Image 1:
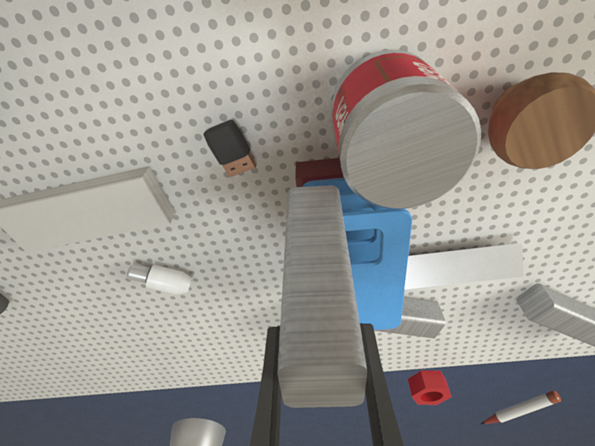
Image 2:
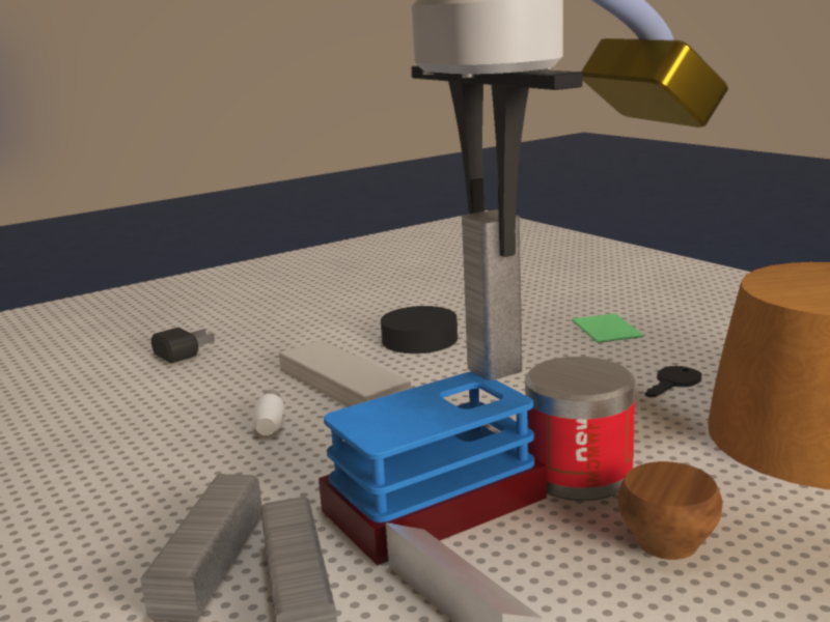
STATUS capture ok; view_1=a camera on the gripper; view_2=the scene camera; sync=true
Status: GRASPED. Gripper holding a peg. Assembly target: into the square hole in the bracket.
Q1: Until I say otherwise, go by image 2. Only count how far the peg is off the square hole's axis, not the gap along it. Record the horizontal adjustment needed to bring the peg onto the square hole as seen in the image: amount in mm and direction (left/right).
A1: 11.5 mm left

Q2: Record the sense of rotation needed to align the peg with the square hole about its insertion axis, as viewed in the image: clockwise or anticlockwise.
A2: anticlockwise

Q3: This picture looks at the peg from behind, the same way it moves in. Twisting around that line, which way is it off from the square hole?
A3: Clockwise.

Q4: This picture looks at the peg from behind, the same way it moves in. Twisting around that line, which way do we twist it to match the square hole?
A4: Counterclockwise.

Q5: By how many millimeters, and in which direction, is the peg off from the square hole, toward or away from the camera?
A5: 29.9 mm away from the camera

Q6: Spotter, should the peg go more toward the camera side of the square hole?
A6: Yes
